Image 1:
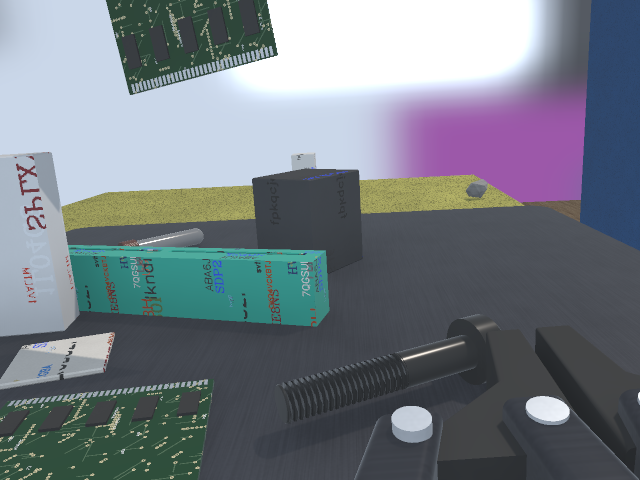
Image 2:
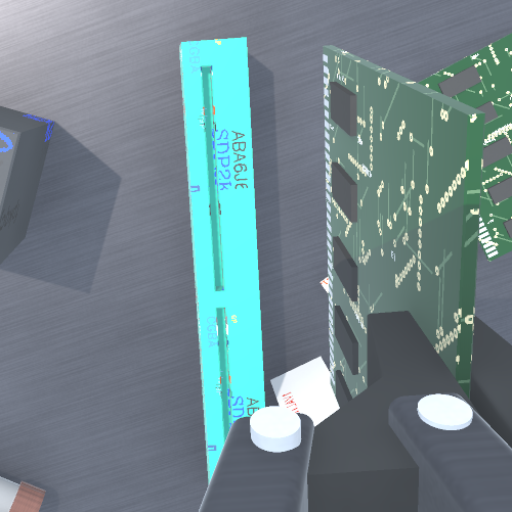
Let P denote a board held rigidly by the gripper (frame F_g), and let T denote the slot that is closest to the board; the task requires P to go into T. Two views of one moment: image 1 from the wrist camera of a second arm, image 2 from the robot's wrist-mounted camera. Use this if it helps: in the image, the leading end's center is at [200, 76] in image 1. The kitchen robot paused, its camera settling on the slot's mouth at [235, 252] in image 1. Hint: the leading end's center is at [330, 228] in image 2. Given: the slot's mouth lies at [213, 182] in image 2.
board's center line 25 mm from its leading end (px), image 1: [186, 14]
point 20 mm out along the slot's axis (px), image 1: [231, 211]
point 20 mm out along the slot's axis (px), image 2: [218, 192]
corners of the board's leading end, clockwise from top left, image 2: [322, 53], [331, 52], [337, 376], [329, 377]
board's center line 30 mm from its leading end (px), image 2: [374, 298]
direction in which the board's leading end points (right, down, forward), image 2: [0.02, -0.32, 0.95]
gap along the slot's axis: 81.1 mm
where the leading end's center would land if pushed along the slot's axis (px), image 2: [268, 174]
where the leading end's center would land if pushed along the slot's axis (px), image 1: [220, 262]

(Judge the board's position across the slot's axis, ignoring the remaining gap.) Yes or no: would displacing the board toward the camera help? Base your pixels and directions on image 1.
No

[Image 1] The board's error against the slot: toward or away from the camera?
Toward

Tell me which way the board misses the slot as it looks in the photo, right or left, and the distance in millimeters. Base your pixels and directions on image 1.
Left, 7.2 millimeters

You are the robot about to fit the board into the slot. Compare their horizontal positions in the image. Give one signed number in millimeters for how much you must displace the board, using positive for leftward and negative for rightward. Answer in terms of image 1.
-7.2 mm

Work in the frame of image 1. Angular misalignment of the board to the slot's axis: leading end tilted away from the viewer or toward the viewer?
toward

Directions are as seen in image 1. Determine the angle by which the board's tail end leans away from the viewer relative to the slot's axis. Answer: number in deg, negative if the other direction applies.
5.3

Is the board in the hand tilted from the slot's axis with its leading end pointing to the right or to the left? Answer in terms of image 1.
right

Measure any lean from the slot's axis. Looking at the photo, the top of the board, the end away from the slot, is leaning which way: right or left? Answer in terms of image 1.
left

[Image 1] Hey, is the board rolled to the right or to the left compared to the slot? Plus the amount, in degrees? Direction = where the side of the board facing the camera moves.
right, 1.4 deg
